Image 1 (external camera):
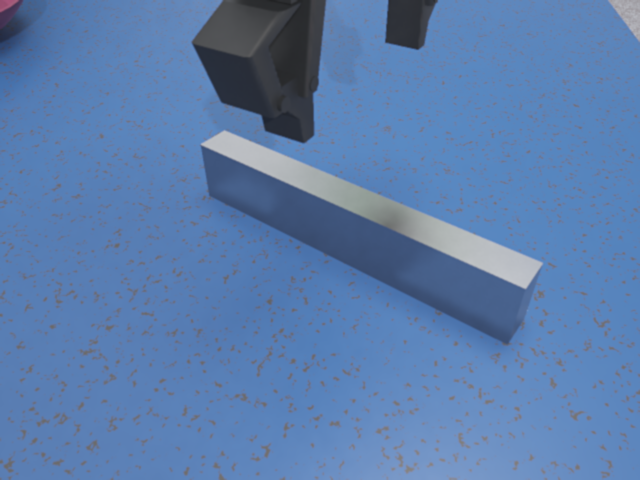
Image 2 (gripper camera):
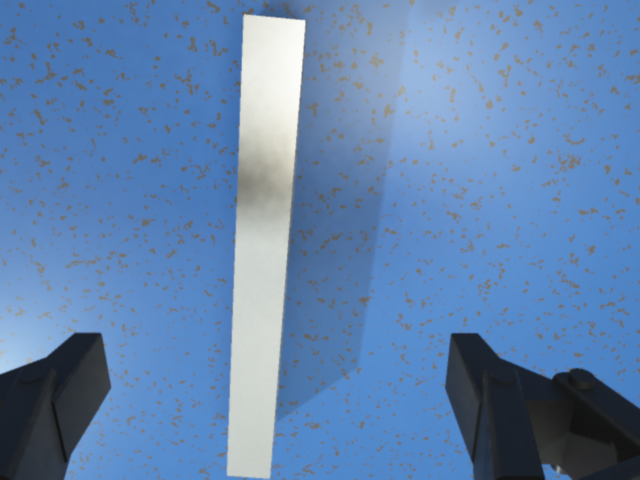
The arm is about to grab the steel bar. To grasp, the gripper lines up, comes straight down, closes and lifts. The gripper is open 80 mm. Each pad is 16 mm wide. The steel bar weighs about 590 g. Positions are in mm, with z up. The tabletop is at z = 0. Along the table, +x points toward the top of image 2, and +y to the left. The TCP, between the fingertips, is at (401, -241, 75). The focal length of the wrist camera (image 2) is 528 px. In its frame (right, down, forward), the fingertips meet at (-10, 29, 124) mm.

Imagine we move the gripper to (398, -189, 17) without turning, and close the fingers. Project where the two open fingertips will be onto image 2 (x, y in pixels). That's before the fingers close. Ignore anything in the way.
(19, 268) and (255, 268)

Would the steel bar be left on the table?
Yes

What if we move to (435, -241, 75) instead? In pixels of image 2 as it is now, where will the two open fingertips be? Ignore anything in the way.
(82, 224) and (462, 225)

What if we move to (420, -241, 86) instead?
(71, 314) and (468, 314)

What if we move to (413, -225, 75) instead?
(29, 317) and (382, 317)

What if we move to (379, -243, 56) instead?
(152, 387) and (434, 388)

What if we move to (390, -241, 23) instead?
(170, 298) and (409, 298)

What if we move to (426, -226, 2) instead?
(131, 177) and (362, 177)
